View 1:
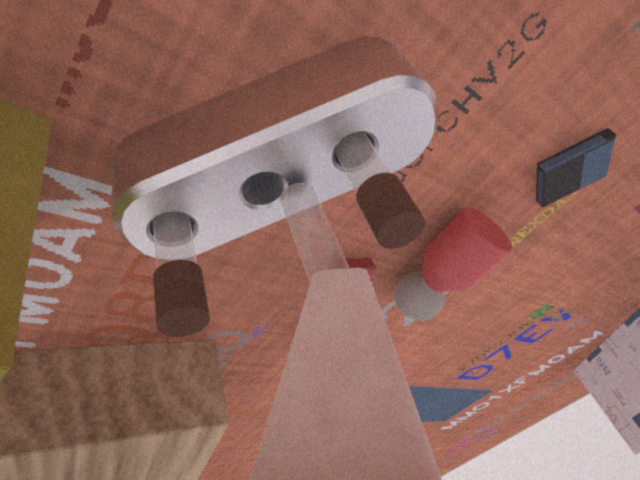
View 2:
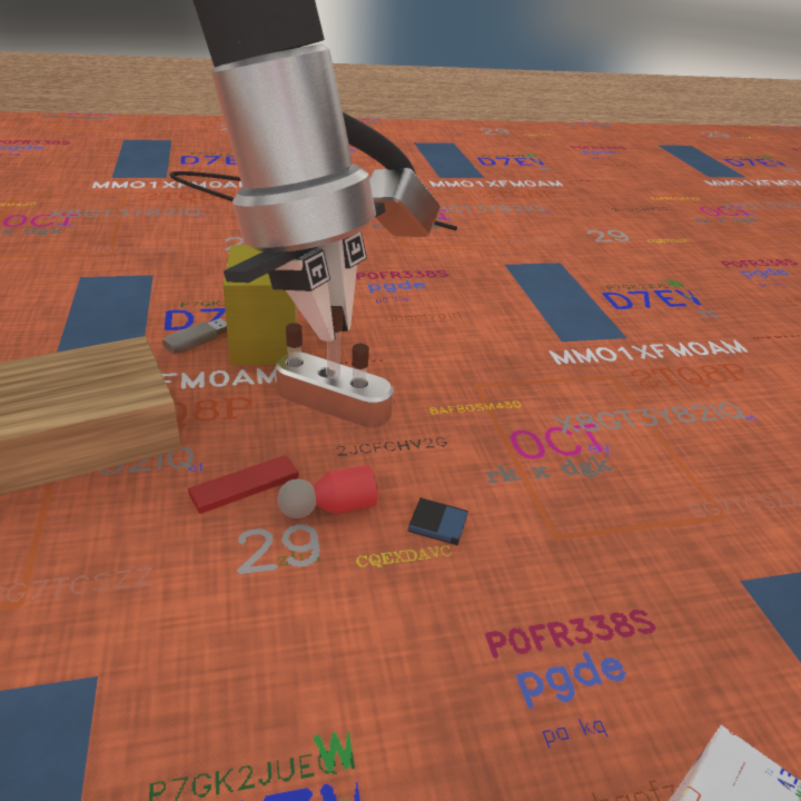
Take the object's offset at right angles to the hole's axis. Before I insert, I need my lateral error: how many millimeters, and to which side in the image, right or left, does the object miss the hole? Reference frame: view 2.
4.2 mm, right
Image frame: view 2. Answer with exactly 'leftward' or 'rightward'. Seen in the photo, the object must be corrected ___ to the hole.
leftward
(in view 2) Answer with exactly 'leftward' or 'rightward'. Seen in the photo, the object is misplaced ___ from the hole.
rightward
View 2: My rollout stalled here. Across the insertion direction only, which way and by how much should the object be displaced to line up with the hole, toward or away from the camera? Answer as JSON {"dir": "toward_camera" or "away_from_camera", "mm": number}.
{"dir": "away_from_camera", "mm": 5.9}
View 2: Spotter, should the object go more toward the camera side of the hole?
No
